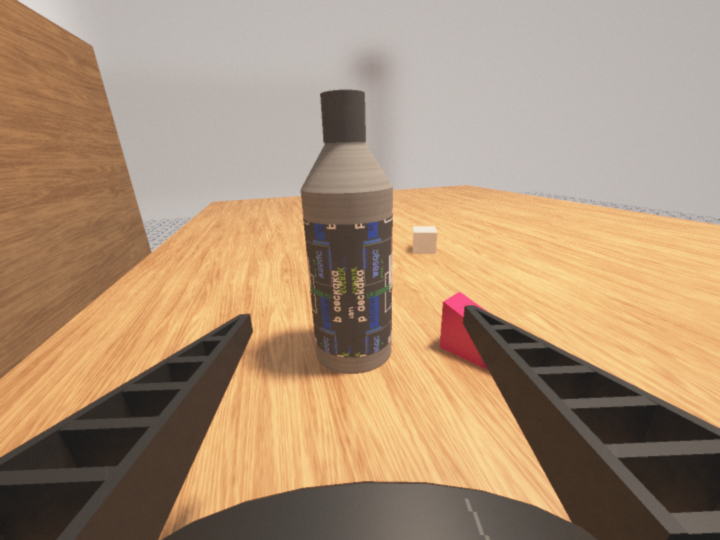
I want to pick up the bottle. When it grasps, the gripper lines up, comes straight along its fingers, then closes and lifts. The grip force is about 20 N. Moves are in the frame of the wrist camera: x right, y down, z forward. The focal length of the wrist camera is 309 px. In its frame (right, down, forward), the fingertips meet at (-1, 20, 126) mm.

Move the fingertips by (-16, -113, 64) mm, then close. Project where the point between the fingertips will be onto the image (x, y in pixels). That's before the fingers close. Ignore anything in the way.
(331, 118)

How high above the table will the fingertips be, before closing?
174 mm

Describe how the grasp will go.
A finger catches its edge, and pushes it aside.
